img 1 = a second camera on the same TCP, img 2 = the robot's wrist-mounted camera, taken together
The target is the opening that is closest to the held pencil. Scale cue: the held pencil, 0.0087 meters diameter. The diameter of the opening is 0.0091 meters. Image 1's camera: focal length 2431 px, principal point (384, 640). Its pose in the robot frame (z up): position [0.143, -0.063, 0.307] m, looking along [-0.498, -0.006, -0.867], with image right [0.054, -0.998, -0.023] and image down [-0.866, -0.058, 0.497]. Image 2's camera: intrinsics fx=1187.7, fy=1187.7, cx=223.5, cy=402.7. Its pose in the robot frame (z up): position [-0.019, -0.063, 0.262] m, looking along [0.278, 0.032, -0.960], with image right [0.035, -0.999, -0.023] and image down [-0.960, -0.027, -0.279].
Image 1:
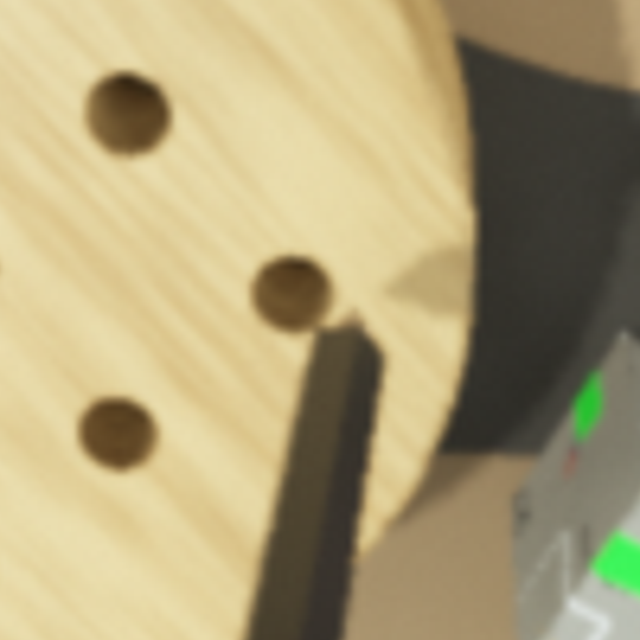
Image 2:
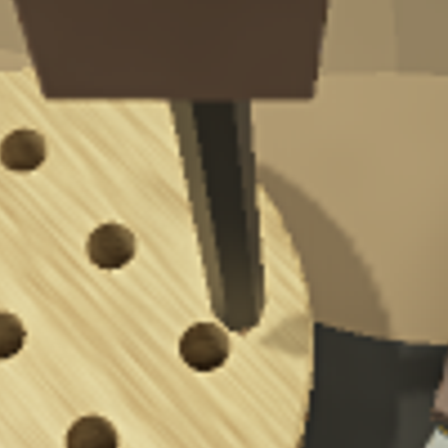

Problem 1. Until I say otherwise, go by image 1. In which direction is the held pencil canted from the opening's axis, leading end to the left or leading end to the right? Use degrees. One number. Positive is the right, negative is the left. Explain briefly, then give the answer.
Leading end at (354, 312)
50 mm back along its center line: (311, 533)
If it were straight, that would be at (334, 535)
The difference has a component of 23.2 px to the left
At about 11.73 px/mm, that's 23.2 / 11.73 = 2.0 mm
Its back end leans asin(2.0 / 50) = 2° that way, so its leading end points to the right
Answer: 2

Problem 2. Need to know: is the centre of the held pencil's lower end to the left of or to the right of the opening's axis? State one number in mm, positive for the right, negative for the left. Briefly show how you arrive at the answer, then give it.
Leading end at (354, 312), opening at (292, 295)
Gap along the axis ≈ 5.1 mm
Pushed straight in, it lands at (356, 294)
Its miss has a component of 63.0 px to the right
Scale that way ≈ 9.53 px/mm
Offset = 63.0 / 9.53 = 6.6 mm
Answer: 6.6
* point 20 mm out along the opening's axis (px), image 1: (281, 371)
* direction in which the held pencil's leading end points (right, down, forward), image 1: [0.06, -0.49, 0.87]
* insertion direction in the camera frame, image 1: [0.02, -0.50, 0.87]
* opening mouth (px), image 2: (204, 346)
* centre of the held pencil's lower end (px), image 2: (243, 334)
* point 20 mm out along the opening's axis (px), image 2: (199, 305)
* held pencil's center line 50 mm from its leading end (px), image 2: (224, 203)
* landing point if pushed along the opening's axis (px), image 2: (243, 344)
